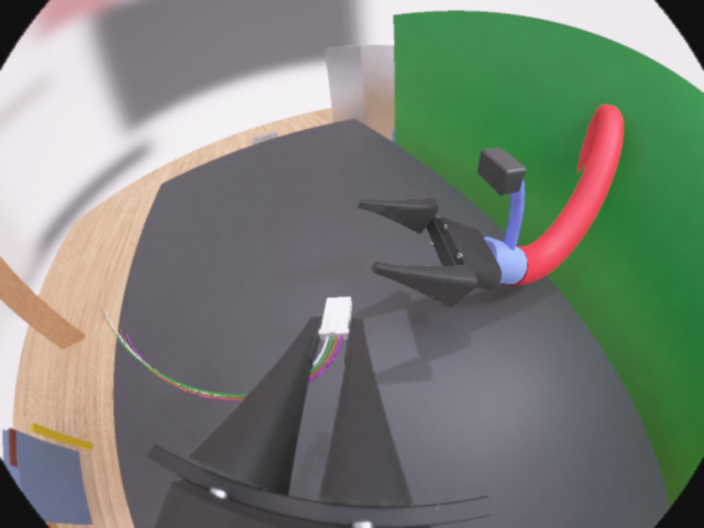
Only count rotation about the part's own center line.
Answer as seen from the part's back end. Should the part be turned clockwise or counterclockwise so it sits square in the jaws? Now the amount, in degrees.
Clockwise, 5°
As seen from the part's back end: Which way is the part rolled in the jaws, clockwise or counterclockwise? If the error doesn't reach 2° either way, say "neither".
Counterclockwise
